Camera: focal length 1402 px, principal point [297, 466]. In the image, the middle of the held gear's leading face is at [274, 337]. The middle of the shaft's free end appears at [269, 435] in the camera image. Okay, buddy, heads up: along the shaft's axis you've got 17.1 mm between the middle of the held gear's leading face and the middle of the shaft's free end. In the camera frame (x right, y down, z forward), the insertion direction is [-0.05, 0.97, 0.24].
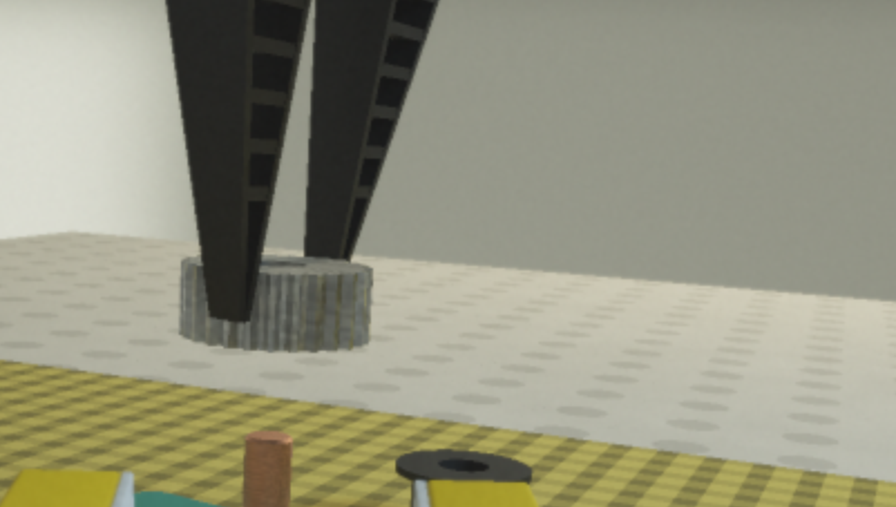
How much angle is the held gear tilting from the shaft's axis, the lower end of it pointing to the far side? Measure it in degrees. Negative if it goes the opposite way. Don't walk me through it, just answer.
-0.1
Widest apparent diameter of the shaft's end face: 42 px
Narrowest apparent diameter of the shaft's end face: 9 px
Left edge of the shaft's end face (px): [248, 434]
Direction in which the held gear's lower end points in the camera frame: [-0.05, 0.97, 0.24]
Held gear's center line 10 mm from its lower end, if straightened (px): [276, 278]
